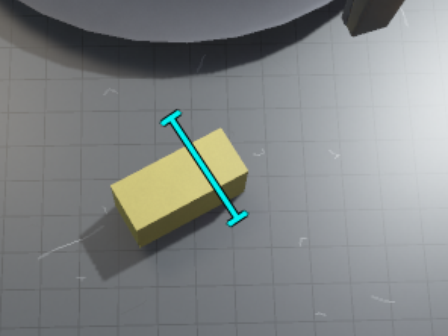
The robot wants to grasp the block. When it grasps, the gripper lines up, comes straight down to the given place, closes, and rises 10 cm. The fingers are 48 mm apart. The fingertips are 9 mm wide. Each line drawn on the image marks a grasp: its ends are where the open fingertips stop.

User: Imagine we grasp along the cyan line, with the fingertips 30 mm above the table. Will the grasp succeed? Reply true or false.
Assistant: false
